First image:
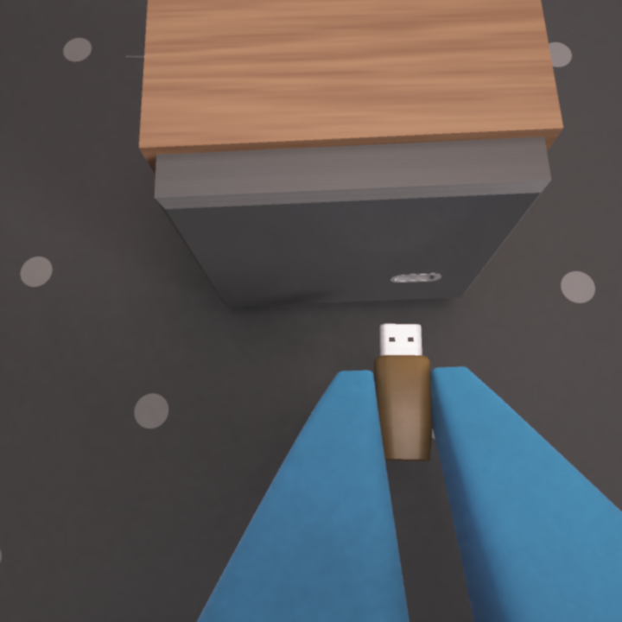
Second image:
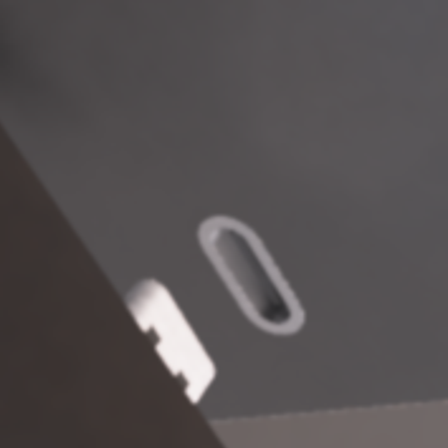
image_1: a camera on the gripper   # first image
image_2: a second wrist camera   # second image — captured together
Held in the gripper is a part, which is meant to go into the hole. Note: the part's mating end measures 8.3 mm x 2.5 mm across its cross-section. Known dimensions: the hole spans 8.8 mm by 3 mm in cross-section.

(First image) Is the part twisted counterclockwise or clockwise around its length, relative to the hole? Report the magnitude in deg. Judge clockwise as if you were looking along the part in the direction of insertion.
0.0°
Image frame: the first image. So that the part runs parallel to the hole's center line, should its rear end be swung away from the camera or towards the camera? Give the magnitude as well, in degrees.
away, 2.6°
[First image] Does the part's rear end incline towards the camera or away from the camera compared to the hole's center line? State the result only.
towards
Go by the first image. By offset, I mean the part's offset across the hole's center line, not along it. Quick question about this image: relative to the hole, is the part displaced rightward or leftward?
It's displaced leftward.
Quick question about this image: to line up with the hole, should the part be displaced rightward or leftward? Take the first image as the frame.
It should be displaced rightward.
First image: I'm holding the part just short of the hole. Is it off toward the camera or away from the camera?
It's off toward the camera.
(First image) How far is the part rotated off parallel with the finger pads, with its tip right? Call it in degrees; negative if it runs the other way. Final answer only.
2.8
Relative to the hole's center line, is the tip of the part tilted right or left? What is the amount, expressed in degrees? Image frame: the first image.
right, 2.4°
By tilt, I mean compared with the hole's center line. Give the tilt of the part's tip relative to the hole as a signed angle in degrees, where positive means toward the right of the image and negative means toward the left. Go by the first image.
+2.4°
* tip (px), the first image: [400, 325]
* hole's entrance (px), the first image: [415, 278]
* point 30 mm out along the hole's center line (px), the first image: [428, 422]
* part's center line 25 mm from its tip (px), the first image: [404, 452]
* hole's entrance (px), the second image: [251, 276]
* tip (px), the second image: [176, 328]
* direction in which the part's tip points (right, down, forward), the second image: [0.47, -0.69, 0.55]
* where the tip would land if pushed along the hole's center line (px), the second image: [247, 222]
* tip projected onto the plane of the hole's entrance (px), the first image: [396, 275]
